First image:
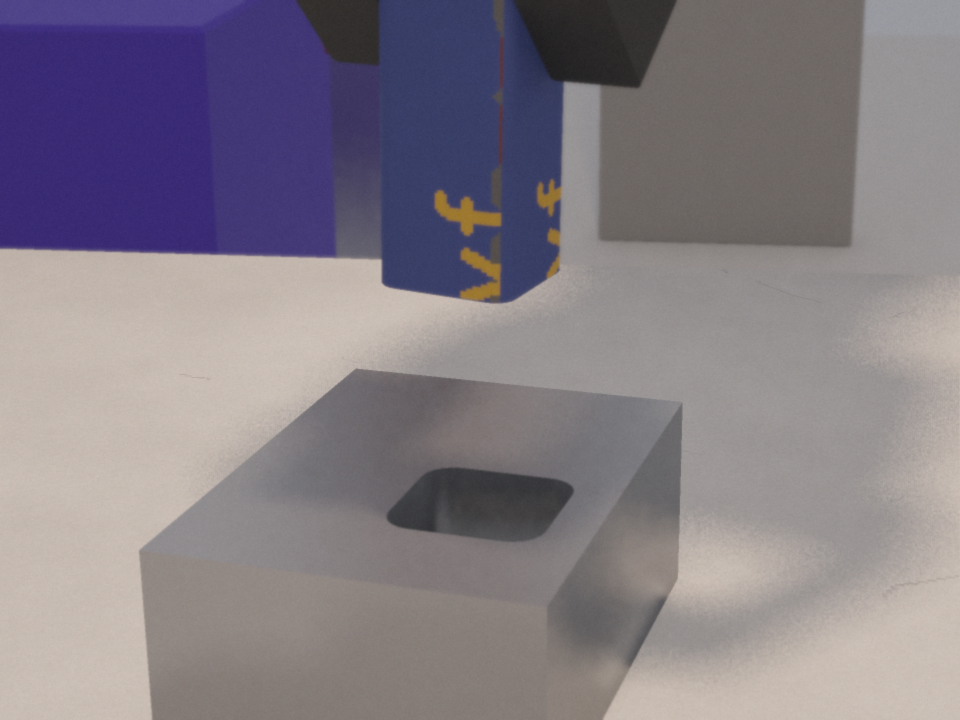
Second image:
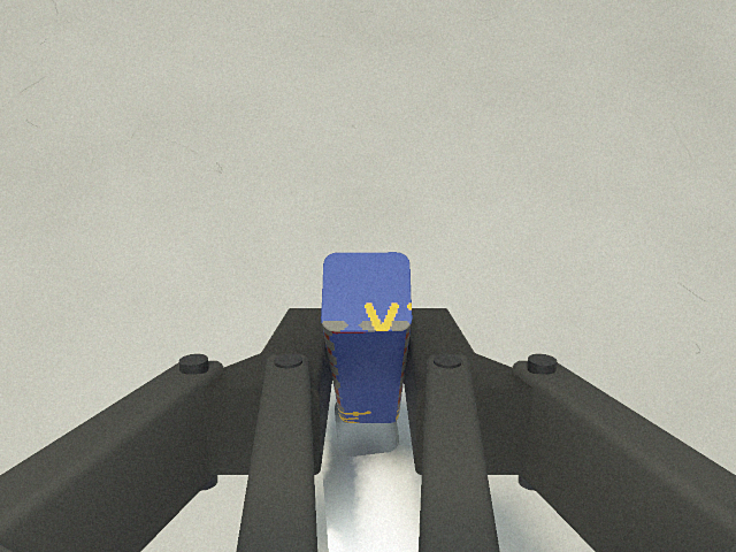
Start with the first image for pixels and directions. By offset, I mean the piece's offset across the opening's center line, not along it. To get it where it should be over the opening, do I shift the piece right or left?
right
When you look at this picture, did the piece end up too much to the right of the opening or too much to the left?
left
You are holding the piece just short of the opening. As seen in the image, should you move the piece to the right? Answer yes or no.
Yes
